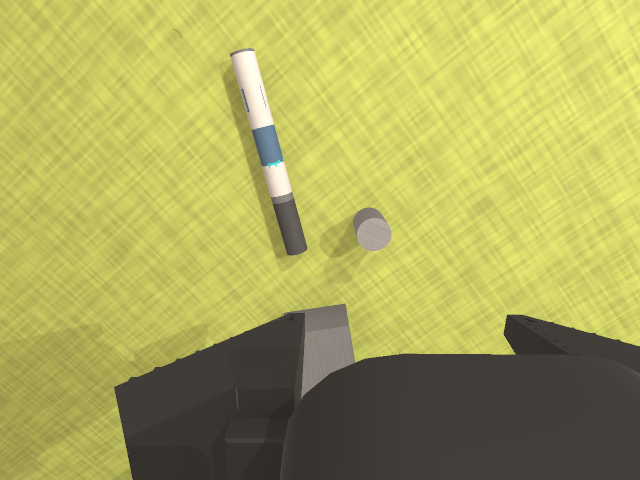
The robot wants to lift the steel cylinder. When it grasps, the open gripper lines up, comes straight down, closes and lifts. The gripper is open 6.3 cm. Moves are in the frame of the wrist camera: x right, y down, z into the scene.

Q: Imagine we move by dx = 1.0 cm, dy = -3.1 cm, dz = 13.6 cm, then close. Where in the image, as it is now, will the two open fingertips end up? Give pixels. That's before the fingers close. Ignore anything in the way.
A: (328, 233) and (419, 234)

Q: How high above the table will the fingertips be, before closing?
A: 2.8 cm

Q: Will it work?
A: Yes.

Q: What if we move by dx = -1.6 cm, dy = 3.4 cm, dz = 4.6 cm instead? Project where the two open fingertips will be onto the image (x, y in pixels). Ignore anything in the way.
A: (273, 376) and (416, 377)

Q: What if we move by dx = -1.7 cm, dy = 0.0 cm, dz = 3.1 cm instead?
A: (267, 305) and (424, 306)
